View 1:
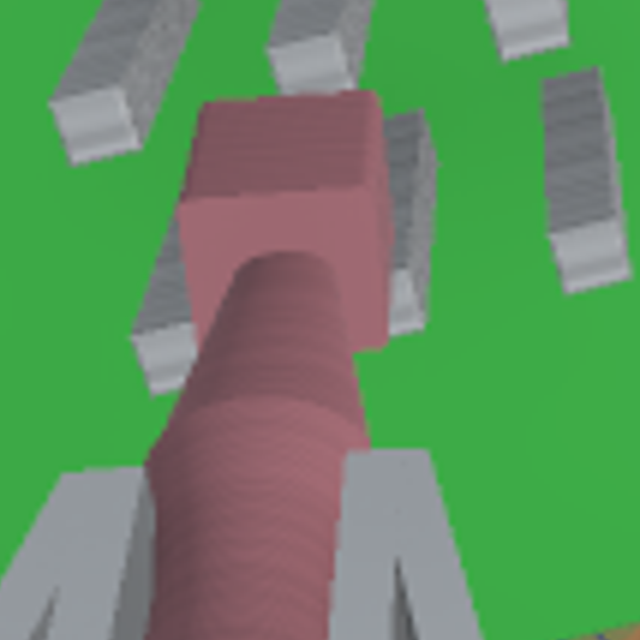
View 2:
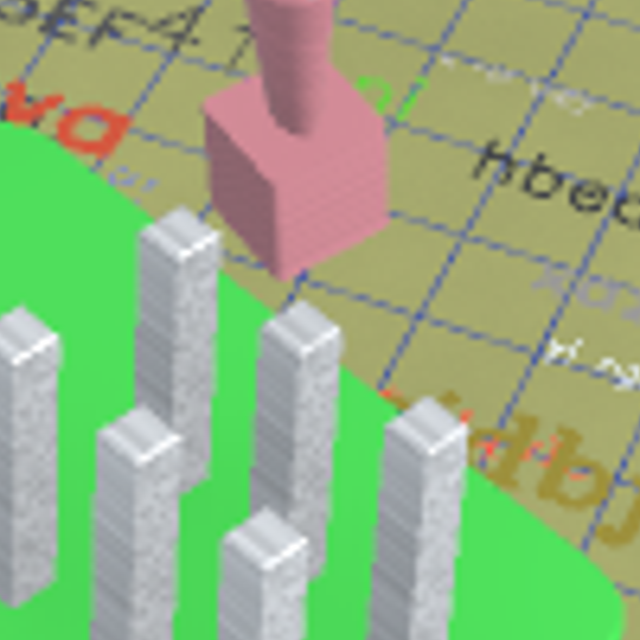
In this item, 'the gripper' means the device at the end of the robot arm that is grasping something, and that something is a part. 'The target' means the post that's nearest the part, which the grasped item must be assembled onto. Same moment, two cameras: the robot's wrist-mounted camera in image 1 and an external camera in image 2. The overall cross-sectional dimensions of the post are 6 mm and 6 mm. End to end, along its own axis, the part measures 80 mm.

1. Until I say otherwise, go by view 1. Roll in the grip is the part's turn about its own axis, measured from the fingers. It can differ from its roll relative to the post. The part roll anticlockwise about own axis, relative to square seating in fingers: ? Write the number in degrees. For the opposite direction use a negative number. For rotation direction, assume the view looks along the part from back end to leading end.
-0.2
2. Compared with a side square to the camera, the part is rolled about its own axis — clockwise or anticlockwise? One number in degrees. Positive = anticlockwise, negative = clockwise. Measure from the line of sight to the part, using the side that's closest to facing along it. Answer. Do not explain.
12.3
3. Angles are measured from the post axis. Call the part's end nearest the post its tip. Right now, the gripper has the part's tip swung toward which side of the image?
Left
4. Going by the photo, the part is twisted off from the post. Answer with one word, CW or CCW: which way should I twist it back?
CCW
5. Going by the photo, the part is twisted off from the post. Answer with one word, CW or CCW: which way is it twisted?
CW
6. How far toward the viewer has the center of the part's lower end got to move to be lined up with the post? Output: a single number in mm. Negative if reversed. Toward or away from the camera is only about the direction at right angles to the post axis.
1.2
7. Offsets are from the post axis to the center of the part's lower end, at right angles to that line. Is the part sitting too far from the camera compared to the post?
Yes
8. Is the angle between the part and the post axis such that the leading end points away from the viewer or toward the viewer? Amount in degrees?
toward, 5.9°
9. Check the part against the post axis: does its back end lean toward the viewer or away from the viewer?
away
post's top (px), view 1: (310, 75)
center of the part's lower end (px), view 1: (298, 171)
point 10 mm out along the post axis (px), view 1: (299, 121)
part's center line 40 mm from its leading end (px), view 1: (254, 512)
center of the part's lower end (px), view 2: (299, 214)
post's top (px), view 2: (301, 325)
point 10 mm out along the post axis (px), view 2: (306, 254)
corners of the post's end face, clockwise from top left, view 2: (265, 323), (302, 299), (337, 326), (300, 351)
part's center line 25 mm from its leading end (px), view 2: (289, 38)
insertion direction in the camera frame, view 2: [-0.10, 0.77, 0.63]
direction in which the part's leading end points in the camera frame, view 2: [-0.02, 0.72, 0.69]
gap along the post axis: 16.6 mm
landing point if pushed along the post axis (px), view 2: (291, 332)
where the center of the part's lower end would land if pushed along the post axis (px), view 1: (316, 91)
